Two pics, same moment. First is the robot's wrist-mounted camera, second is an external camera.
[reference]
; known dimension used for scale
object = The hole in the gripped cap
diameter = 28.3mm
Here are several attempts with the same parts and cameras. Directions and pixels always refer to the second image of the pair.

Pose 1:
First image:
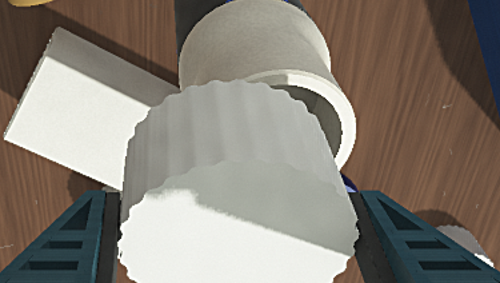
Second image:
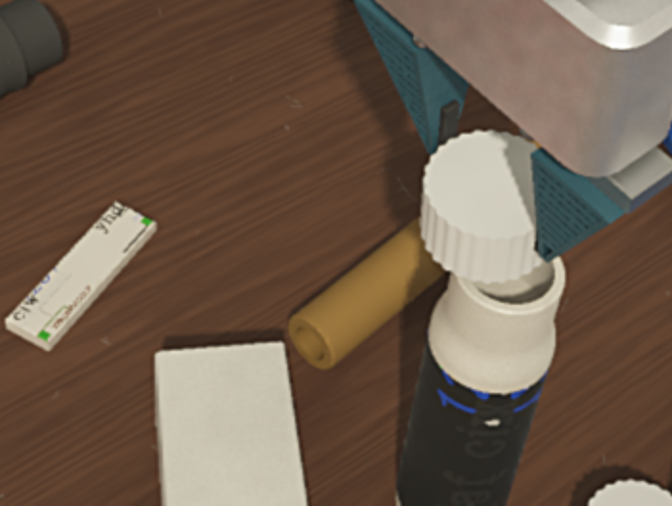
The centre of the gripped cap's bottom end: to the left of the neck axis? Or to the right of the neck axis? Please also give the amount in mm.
left, 7.8 mm
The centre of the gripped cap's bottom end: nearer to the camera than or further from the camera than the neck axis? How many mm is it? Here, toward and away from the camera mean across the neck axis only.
further, 5.5 mm
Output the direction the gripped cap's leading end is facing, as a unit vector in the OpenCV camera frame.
[-0.04, 0.69, 0.72]

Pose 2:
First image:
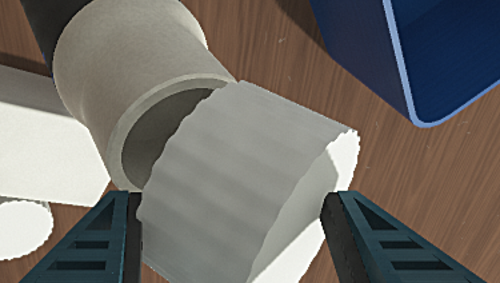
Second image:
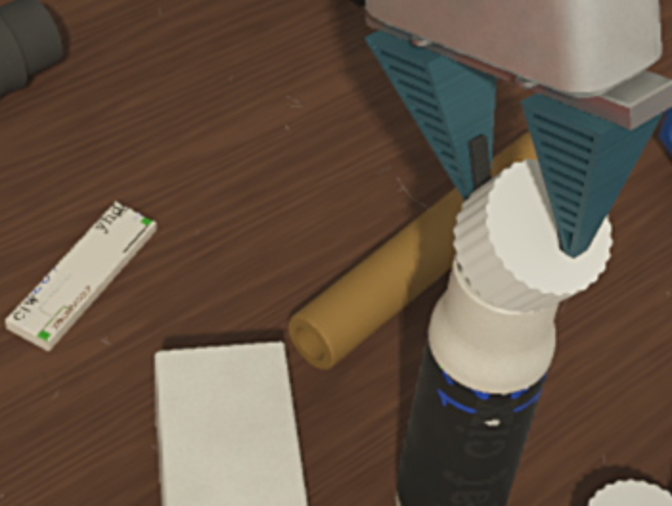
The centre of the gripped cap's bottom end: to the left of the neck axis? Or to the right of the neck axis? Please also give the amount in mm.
0.0 mm
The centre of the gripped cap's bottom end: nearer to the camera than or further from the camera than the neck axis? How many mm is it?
0.0 mm
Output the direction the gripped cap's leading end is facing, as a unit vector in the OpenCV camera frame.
[-0.39, 0.39, 0.84]

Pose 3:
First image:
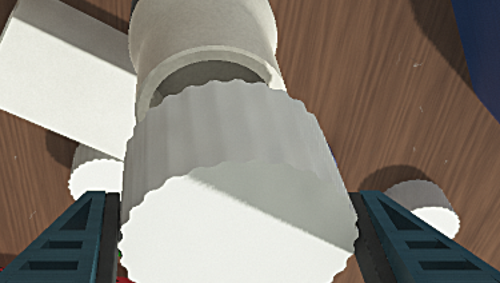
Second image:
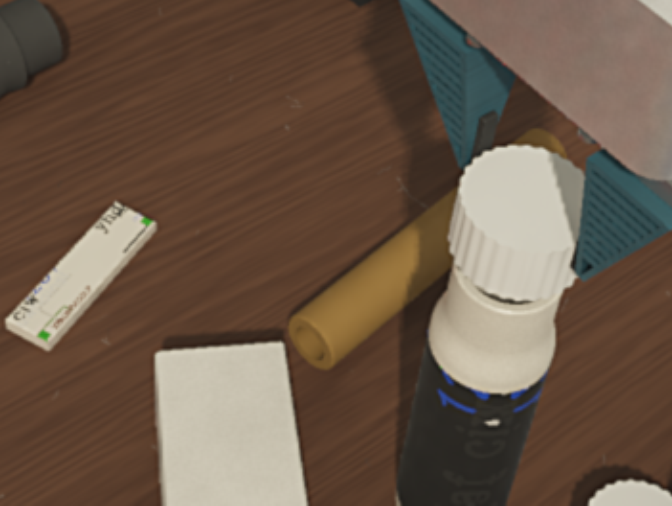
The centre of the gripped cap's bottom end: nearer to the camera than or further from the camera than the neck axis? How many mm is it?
nearer, 2.2 mm
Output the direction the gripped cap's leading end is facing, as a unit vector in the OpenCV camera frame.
[-0.12, 0.72, 0.68]

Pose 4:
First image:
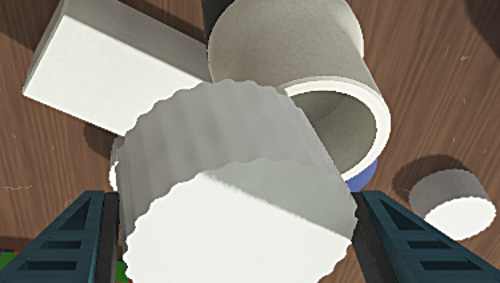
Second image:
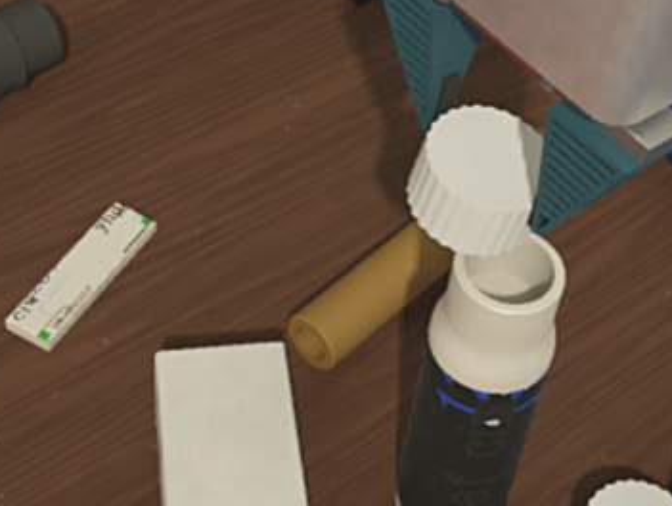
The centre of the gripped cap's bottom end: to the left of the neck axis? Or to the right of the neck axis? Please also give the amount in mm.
left, 13.2 mm
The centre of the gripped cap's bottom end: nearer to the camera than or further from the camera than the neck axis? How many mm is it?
further, 11.7 mm
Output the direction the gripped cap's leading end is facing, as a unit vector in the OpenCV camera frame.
[-0.25, 0.67, 0.70]
